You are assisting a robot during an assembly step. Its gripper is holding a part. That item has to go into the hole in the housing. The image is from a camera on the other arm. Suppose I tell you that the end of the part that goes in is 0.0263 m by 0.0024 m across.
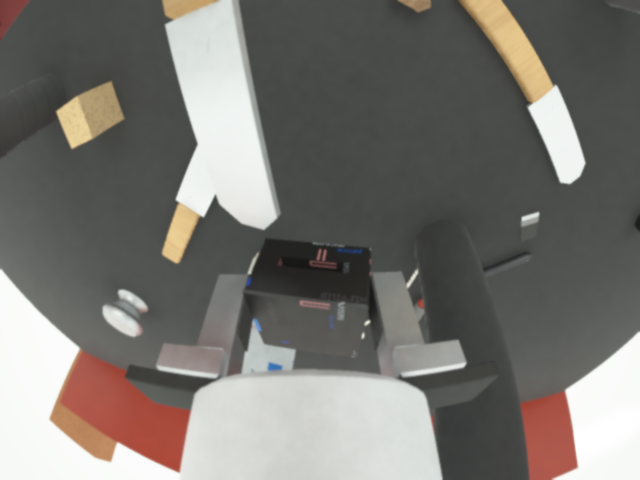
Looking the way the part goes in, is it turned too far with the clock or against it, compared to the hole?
With it
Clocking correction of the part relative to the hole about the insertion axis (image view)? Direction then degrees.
CCW 16.4 deg
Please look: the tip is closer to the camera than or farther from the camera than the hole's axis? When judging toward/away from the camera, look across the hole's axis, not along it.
farther
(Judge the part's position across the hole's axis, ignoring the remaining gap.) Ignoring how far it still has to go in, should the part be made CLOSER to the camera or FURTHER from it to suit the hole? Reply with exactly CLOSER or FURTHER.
CLOSER
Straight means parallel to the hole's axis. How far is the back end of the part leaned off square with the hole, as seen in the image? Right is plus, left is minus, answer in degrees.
-4.0°
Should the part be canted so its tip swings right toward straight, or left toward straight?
Left
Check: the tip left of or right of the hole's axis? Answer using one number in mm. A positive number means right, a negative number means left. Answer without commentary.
-20.9
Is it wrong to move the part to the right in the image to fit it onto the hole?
No
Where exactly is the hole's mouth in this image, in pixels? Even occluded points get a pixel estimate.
[313, 264]
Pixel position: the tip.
[253, 225]
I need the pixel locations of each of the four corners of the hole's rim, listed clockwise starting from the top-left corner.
[280, 256], [350, 263], [349, 273], [277, 265]
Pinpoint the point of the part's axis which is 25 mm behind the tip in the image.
[235, 166]
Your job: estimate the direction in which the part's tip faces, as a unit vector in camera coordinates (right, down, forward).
[0.09, 0.71, 0.70]
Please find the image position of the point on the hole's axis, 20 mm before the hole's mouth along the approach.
[311, 226]
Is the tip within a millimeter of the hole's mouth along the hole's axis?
no
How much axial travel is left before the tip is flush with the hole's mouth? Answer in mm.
19.1 mm
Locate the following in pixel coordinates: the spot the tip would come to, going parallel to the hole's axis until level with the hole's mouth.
[261, 260]
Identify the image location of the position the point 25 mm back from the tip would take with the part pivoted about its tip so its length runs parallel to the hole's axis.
[240, 165]
